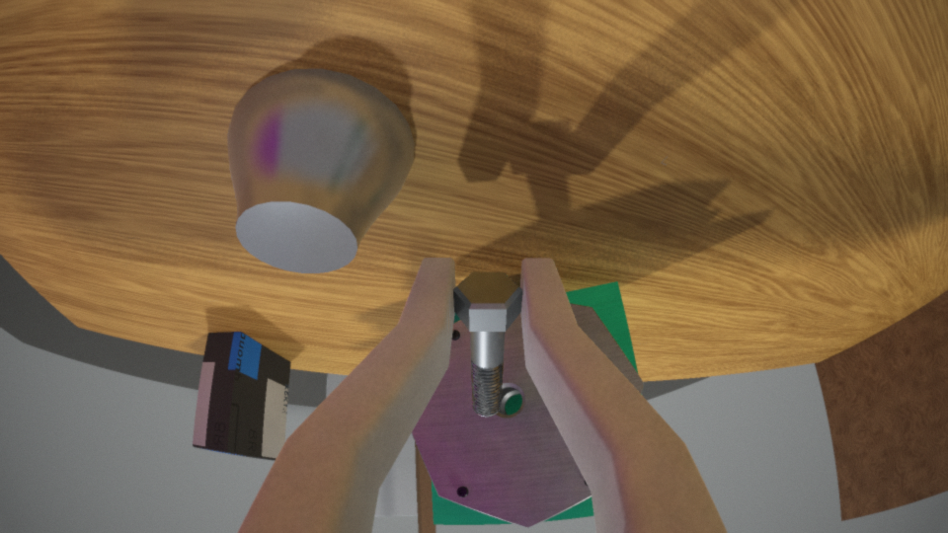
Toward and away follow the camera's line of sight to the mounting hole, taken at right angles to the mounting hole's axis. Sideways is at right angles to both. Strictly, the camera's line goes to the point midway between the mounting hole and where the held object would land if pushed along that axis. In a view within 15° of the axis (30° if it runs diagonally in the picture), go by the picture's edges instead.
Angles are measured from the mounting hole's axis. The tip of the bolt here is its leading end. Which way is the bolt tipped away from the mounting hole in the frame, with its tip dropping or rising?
dropping
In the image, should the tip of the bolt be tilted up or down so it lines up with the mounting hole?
up
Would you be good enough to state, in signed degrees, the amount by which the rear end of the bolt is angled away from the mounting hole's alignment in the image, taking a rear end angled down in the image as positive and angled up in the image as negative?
-32°
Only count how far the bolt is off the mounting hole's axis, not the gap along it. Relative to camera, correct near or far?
Near
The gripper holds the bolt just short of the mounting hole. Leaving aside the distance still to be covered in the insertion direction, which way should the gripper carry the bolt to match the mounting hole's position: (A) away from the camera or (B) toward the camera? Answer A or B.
B
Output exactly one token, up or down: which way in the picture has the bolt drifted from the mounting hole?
down
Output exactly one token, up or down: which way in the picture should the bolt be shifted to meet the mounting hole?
up
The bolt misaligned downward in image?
Yes
